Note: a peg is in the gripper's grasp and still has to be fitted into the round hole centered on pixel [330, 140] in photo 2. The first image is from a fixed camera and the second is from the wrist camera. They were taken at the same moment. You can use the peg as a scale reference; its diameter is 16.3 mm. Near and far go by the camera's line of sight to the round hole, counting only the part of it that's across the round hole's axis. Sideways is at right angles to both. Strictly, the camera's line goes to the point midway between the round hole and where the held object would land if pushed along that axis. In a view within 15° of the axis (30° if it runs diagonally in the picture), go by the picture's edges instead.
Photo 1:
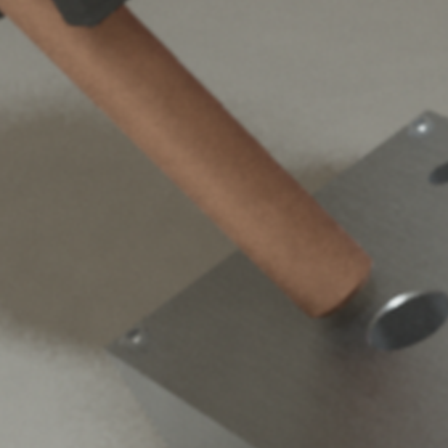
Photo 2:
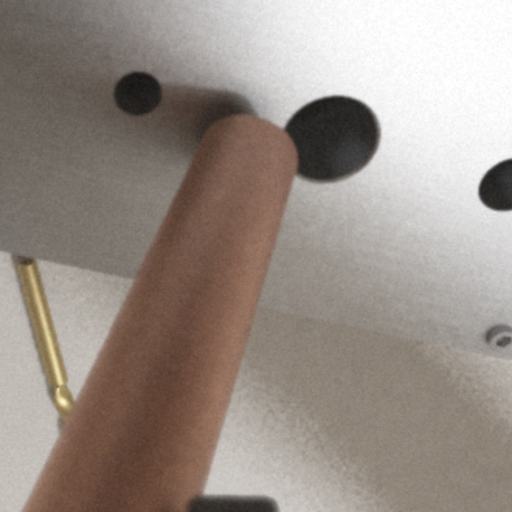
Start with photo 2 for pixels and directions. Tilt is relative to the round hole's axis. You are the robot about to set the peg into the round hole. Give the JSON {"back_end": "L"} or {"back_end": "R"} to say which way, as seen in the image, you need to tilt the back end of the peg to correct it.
{"back_end": "R"}
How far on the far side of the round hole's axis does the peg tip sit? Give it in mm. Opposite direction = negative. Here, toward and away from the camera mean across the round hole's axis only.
-7
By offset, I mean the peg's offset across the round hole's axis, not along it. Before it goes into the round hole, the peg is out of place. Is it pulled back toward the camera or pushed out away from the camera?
Pulled back
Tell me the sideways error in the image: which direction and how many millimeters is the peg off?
Left, 13 mm
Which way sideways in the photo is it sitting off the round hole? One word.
left
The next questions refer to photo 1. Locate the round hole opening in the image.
(409, 319)
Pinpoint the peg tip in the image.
(346, 293)
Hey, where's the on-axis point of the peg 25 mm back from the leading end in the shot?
(253, 199)
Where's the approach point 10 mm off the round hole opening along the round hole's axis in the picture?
(387, 278)
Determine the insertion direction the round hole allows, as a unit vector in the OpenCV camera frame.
[0.31, 0.73, 0.61]
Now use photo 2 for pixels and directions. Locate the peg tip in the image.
(250, 151)
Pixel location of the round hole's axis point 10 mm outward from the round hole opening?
(345, 169)
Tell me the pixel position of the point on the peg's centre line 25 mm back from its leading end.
(215, 242)
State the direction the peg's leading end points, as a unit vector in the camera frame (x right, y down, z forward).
[0.35, -0.54, 0.76]
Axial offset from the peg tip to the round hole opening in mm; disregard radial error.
4 mm
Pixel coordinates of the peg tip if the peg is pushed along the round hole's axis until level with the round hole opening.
(245, 139)
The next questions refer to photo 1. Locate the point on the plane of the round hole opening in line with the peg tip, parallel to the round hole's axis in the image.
(355, 310)
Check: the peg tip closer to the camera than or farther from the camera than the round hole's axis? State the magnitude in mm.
12 mm farther
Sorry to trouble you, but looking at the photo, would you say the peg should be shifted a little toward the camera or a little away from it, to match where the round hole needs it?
toward
